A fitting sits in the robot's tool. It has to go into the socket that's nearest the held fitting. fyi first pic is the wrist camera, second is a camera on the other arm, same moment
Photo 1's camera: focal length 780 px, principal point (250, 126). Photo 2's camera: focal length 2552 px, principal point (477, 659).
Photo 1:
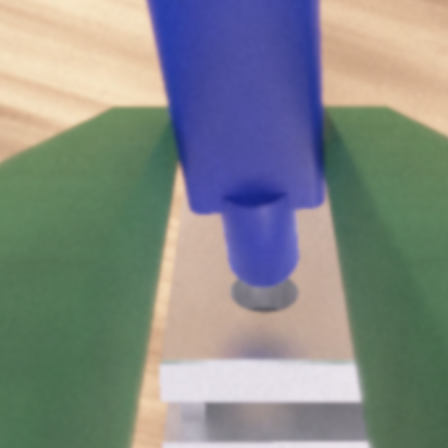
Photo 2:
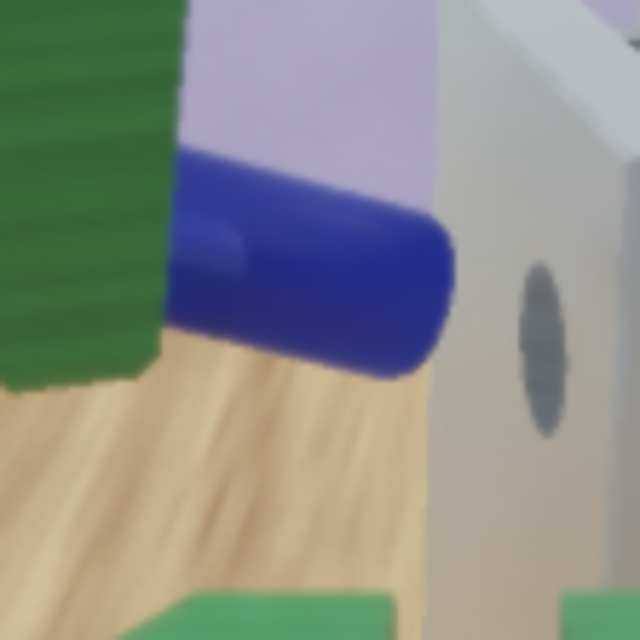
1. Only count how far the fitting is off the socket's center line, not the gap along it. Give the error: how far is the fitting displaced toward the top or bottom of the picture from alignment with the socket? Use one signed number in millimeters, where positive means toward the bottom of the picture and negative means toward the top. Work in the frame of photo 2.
-2.8 mm

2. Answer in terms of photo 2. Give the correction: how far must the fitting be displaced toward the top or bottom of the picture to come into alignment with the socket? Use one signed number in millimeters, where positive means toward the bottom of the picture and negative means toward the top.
+2.8 mm

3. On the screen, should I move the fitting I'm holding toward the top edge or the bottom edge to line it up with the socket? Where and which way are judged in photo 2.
bottom

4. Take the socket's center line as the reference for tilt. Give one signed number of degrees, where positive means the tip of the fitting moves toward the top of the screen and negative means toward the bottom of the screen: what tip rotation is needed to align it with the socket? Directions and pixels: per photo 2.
16

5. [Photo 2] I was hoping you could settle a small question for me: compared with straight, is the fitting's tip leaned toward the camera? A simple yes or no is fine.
No

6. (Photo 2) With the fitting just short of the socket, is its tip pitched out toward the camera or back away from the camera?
Back away from the camera

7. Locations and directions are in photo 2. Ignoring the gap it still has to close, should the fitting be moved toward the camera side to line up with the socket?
No

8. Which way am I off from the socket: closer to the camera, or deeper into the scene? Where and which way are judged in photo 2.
Closer to the camera.

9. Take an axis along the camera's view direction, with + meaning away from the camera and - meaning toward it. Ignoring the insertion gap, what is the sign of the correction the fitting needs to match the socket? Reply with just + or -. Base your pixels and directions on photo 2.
+
